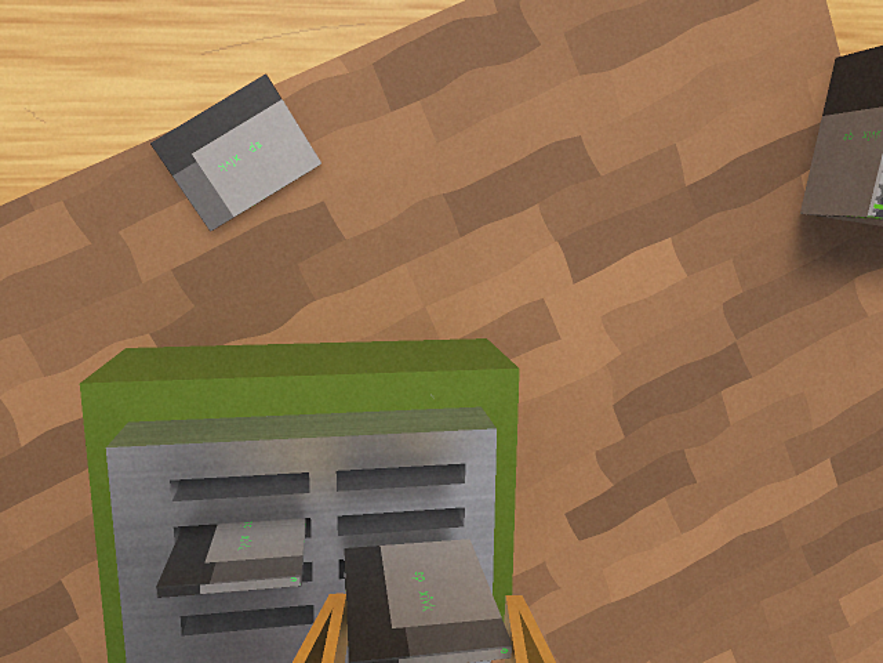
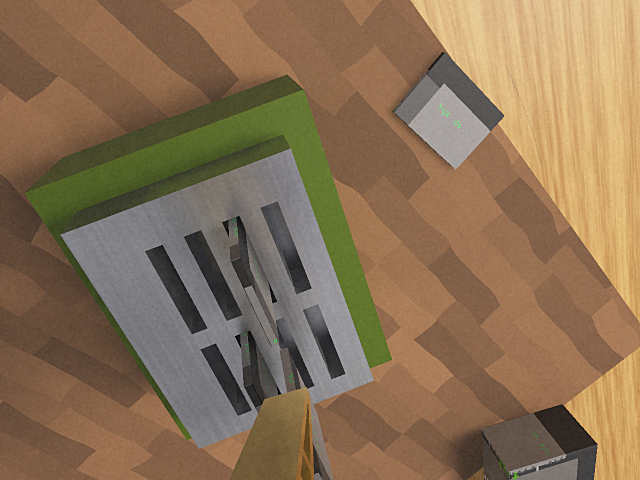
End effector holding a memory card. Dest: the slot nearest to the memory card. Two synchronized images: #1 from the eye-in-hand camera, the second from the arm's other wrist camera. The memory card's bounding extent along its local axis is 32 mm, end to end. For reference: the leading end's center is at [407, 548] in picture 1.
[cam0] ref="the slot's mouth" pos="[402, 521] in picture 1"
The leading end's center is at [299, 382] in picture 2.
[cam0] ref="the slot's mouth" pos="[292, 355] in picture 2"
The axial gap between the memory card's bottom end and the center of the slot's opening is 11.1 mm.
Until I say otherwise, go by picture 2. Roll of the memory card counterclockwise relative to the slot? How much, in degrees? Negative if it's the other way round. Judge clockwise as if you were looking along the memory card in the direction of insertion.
0
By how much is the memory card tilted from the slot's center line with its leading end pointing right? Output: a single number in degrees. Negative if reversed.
0
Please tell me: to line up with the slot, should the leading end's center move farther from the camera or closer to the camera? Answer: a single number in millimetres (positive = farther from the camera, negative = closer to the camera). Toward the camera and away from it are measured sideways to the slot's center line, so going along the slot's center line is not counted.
0
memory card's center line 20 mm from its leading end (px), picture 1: [421, 611]
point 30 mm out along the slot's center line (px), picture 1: [421, 607]
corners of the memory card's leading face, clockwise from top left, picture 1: [344, 547], [469, 538], [469, 548], [344, 558]
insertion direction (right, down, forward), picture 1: [-0.16, -0.20, 0.97]
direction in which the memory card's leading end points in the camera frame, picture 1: [-0.16, -0.20, 0.97]
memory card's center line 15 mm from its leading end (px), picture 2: [308, 425]
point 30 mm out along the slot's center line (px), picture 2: [310, 439]
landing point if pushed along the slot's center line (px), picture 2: [293, 355]
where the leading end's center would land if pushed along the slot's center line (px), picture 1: [401, 520]
